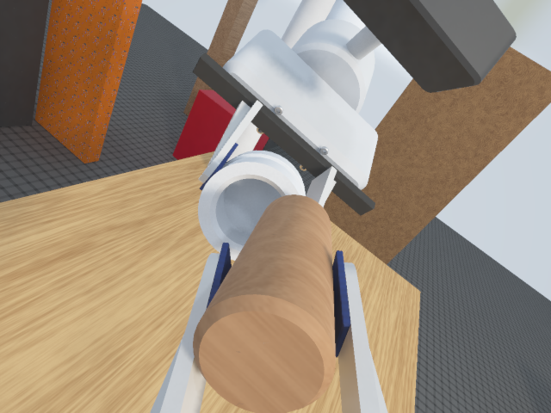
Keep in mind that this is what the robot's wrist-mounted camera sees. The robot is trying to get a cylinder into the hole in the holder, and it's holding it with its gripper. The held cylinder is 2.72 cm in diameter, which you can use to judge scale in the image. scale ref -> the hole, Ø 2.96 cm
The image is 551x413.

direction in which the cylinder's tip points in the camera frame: [0.15, -0.30, 0.94]
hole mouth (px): (250,215)
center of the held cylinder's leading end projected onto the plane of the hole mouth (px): (295,221)
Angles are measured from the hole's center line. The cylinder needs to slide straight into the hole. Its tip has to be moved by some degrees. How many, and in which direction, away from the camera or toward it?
4 degrees, away from the camera.
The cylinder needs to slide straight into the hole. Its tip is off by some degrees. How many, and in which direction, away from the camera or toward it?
4 degrees, toward the camera.
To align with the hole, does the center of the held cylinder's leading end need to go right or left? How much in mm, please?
left, 19 mm
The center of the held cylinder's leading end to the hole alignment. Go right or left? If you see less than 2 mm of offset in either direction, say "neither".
left
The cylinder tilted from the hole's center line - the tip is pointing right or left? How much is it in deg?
right, 4 degrees
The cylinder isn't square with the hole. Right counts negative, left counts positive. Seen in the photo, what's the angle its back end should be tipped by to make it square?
-4°
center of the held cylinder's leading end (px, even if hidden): (295,226)
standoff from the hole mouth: 6 mm
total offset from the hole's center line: 19 mm
